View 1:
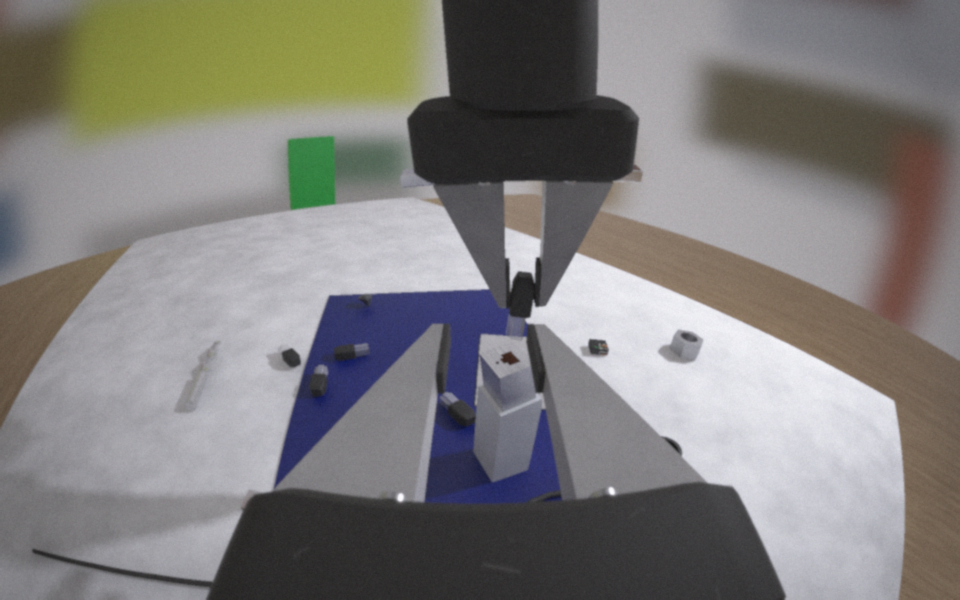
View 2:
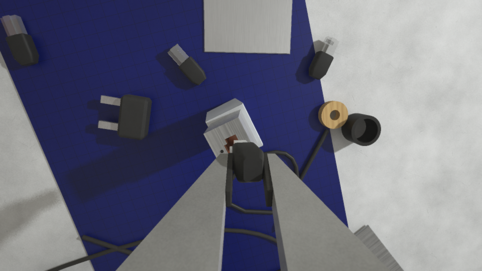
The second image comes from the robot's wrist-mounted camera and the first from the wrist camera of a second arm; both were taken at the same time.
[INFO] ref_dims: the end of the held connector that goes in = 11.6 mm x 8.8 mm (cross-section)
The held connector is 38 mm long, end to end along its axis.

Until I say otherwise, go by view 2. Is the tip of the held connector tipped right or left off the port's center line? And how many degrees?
Left, 10 deg
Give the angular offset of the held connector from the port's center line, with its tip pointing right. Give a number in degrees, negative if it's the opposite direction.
-10
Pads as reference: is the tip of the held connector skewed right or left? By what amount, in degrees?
Left, 9 deg
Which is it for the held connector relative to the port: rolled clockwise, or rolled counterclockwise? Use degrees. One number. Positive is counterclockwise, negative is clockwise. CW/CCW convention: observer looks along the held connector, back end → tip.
-26
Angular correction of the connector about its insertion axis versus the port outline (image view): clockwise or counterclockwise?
counterclockwise
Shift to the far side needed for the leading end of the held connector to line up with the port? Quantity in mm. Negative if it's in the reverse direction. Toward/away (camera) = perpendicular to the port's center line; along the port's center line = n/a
2.6
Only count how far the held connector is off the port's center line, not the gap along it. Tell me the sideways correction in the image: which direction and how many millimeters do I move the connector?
Left, 3.5 mm
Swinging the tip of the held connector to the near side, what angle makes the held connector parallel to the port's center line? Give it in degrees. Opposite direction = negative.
8
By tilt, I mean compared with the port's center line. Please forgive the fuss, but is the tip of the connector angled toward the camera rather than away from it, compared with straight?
No
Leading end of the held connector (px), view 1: (515, 335)
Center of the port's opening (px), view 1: (510, 358)
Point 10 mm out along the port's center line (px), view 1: (509, 344)
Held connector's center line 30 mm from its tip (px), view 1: (523, 287)
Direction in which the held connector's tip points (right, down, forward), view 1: [-0.10, 0.91, 0.39]
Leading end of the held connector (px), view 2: (239, 150)
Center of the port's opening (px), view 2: (234, 145)
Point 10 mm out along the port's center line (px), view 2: (233, 150)
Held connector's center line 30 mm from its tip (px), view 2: (249, 164)
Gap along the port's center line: 14.7 mm
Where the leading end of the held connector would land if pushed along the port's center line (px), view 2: (240, 142)
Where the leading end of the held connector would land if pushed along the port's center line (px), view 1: (516, 355)
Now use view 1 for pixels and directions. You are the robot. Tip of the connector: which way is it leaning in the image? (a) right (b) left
b
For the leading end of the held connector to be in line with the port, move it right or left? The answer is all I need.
Left
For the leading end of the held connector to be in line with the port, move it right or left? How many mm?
Left, 3.9 mm
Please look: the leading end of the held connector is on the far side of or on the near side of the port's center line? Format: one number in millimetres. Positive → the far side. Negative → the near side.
1.9
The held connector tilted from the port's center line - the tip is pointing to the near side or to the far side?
Near side
